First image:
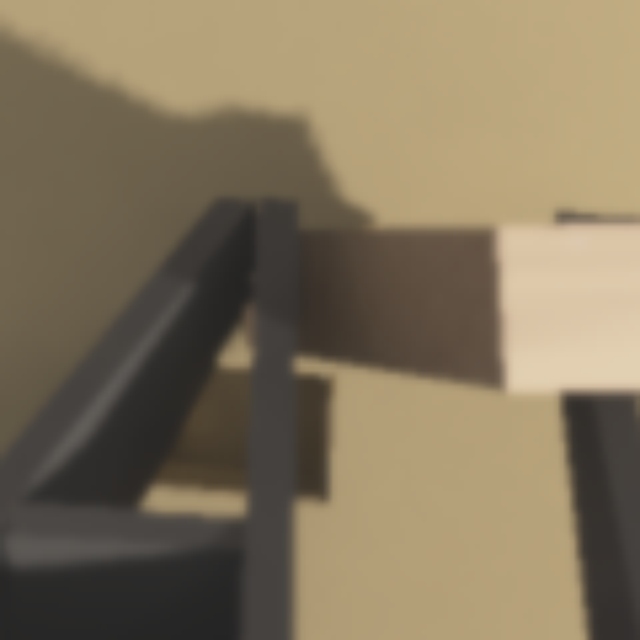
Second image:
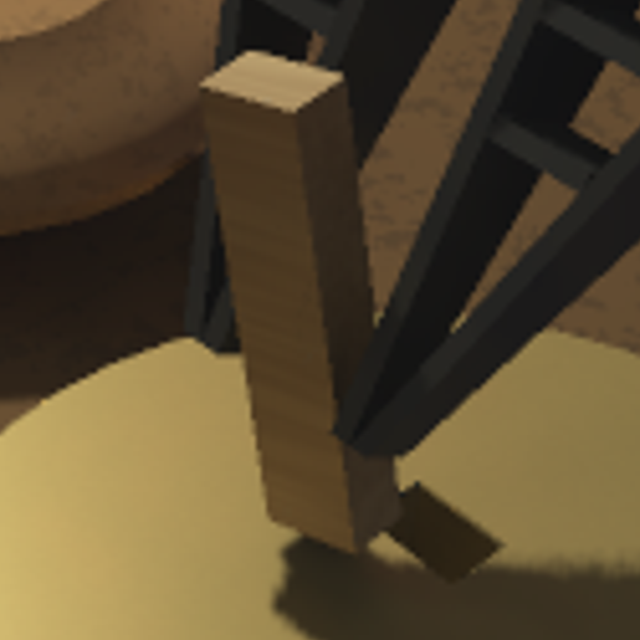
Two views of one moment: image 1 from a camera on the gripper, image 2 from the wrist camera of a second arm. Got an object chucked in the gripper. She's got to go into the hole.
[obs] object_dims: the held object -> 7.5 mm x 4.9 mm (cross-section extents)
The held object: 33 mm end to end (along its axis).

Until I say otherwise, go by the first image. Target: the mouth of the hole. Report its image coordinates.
(236, 430)

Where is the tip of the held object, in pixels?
(329, 287)

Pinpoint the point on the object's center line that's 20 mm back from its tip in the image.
(483, 297)

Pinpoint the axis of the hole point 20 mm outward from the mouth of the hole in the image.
(222, 476)

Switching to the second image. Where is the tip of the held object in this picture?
(334, 518)

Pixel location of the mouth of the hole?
(435, 531)

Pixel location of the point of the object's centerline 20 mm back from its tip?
(297, 261)

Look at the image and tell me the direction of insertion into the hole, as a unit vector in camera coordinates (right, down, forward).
[-0.05, 0.70, 0.72]

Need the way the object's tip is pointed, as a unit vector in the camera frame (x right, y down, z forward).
[0.16, 0.80, 0.58]

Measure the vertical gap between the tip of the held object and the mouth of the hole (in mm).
2.6

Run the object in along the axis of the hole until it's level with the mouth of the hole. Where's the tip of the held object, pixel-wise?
(331, 545)

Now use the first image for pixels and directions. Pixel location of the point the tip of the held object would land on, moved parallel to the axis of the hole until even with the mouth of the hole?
(329, 285)

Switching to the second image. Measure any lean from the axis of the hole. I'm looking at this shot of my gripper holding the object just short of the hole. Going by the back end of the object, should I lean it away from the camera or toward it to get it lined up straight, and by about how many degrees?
Toward the camera, 8°

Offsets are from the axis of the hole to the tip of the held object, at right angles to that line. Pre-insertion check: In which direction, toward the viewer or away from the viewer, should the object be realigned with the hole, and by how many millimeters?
Away from the viewer, 2.8 mm

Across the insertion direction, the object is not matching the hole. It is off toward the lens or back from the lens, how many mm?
Toward the lens, 2.8 mm.

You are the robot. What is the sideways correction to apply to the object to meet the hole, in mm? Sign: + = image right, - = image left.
+6.7 mm

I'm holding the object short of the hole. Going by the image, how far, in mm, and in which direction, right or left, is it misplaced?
6.7 mm, left

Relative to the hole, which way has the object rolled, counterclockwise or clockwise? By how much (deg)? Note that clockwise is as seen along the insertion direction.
5° counterclockwise

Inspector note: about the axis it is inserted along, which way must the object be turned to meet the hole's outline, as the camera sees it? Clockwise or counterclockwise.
clockwise

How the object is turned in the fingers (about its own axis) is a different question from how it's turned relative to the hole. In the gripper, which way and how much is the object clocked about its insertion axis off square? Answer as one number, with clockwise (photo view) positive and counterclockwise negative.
-4°

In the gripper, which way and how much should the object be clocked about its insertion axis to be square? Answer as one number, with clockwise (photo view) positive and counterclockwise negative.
4°

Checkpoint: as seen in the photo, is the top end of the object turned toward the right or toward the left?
left

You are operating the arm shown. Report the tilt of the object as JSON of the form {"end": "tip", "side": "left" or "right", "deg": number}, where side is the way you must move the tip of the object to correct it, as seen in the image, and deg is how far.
{"end": "tip", "side": "left", "deg": 13}

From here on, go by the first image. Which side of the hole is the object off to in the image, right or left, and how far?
Right, 4.1 mm

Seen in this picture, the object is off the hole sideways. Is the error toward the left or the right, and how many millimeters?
Toward the right, 4.1 mm

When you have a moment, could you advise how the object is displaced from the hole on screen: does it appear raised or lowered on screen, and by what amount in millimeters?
Raised, 6.0 mm
